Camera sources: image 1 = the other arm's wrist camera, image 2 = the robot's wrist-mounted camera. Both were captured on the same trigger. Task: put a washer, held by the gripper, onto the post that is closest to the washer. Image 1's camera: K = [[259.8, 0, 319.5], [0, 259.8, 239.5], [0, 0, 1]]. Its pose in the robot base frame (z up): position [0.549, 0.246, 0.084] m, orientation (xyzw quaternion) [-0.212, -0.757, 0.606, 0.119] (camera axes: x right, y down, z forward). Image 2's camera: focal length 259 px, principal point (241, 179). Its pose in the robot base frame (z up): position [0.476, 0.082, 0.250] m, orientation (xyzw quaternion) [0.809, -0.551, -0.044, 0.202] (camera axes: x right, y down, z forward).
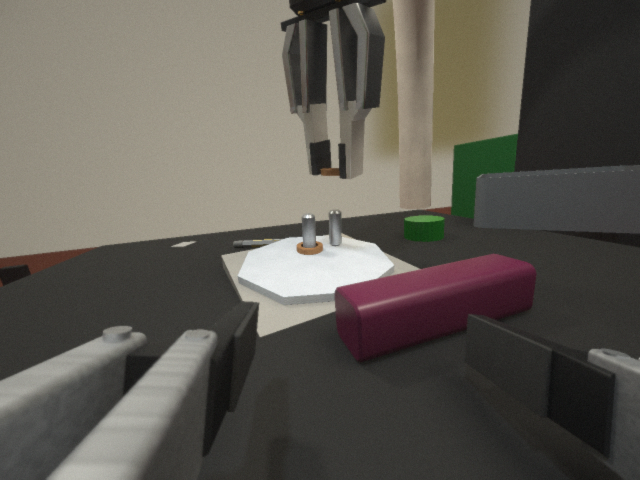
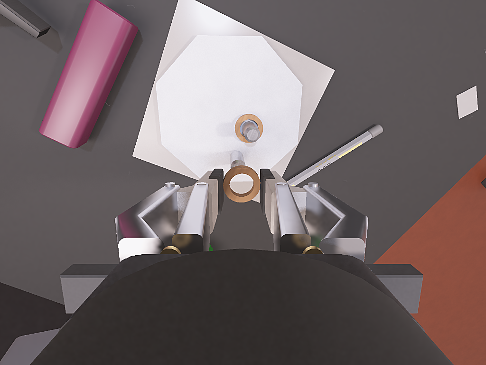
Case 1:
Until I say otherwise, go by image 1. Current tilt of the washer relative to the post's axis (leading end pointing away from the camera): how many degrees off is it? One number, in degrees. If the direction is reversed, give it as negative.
0.0
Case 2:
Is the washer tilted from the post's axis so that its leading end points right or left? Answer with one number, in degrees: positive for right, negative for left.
0.0
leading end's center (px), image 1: (334, 174)
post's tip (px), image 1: (335, 210)
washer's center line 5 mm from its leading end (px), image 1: (334, 169)
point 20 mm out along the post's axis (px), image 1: (334, 189)
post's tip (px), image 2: (238, 167)
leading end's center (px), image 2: (241, 182)
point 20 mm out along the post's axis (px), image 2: (239, 175)
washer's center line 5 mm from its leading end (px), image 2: (241, 185)
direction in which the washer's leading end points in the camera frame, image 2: [-0.06, -0.34, 0.94]
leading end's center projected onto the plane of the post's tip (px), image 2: (238, 168)
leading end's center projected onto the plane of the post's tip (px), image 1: (334, 210)
